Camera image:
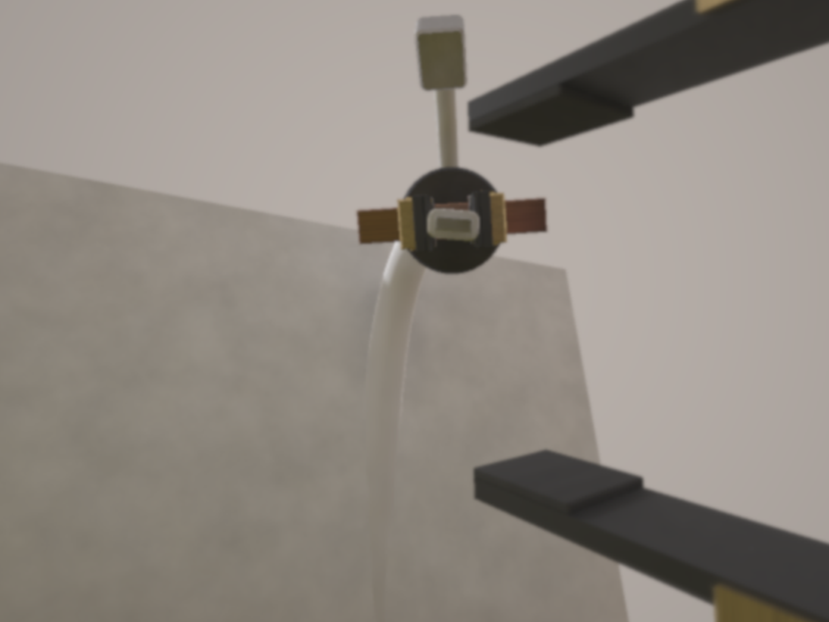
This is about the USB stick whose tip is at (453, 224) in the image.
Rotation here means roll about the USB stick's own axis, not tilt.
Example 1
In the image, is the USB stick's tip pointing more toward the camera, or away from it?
toward
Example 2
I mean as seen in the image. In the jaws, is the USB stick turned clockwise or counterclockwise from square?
clockwise
